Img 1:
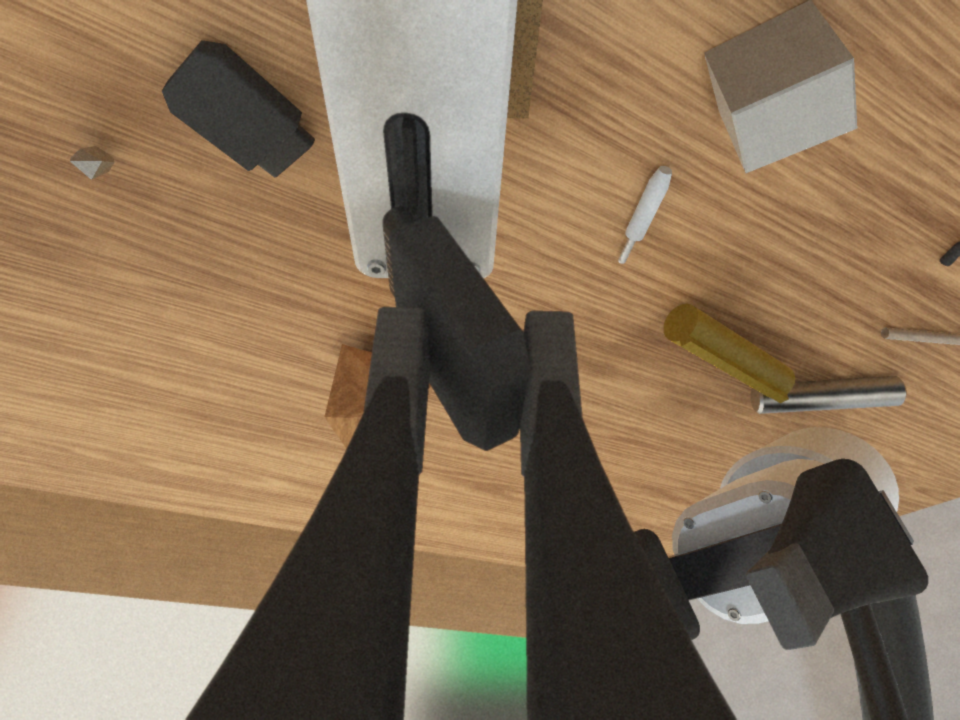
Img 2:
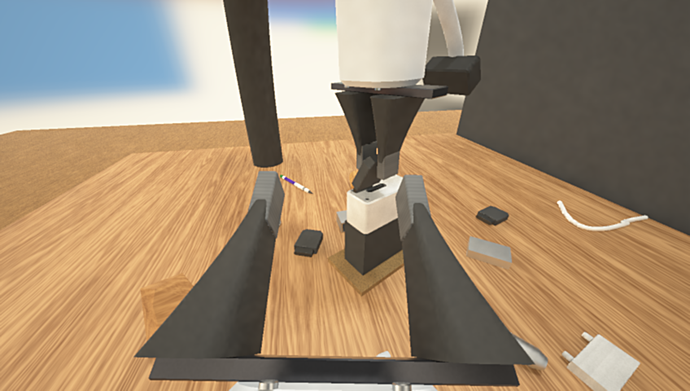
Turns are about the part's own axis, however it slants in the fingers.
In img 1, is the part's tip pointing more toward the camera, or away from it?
Away

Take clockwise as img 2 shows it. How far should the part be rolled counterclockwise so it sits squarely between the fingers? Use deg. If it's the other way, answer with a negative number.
2
